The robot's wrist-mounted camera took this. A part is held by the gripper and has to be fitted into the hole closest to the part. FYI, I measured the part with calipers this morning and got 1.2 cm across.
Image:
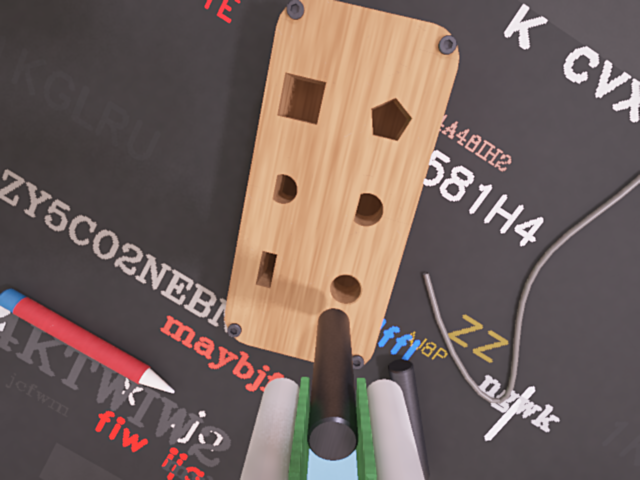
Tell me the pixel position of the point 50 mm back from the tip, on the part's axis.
[333, 407]
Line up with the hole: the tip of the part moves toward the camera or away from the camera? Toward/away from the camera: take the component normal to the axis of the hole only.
toward
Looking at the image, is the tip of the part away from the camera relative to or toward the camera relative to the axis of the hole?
away
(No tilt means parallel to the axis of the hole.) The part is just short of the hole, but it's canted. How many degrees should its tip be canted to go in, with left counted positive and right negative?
-4°
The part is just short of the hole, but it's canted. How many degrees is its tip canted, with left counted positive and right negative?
+4°
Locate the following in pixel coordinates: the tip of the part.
[333, 322]
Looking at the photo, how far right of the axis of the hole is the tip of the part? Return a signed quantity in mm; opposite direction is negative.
-2.5
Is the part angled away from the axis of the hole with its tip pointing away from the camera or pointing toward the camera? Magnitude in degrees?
away, 1 degree
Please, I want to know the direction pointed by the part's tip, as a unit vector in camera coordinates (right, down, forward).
[0.02, -0.26, 0.97]
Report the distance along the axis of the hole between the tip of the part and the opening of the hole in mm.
12.9 mm
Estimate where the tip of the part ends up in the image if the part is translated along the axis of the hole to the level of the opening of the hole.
[336, 308]
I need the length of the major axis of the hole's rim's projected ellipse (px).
31 px
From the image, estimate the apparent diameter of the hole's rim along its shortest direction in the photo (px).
29 px
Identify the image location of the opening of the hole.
[345, 289]
